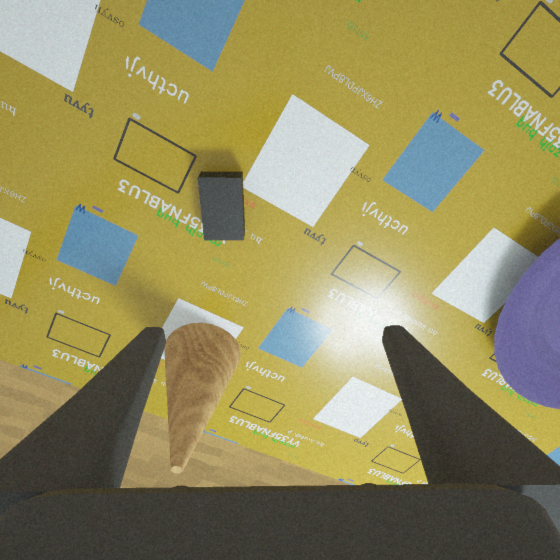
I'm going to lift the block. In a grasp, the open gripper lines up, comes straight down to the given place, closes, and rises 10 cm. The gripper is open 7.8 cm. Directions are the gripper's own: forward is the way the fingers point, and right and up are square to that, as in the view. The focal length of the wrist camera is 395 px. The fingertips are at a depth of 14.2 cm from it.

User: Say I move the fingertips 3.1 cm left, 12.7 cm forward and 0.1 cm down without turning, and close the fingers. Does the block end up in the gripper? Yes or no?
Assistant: Yes
